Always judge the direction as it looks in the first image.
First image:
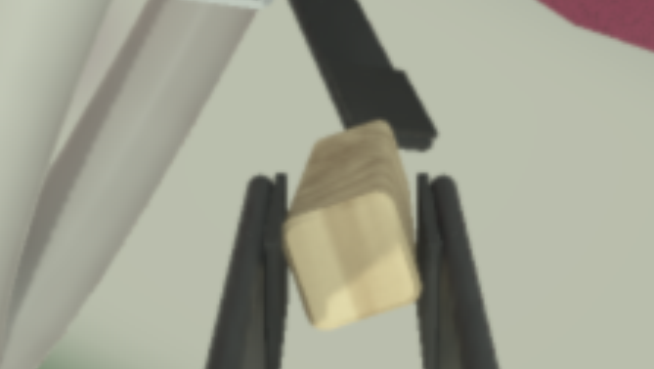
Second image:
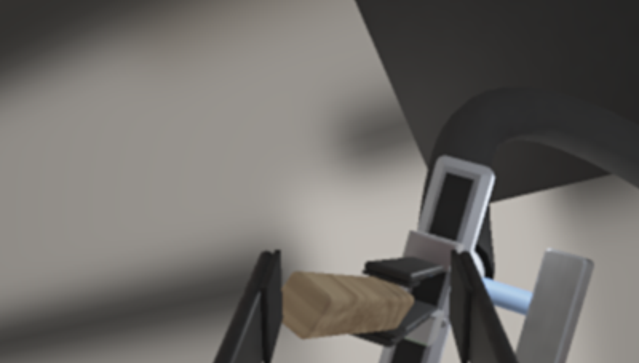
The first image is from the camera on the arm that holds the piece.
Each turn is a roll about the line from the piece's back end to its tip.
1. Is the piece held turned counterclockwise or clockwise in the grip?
Counterclockwise
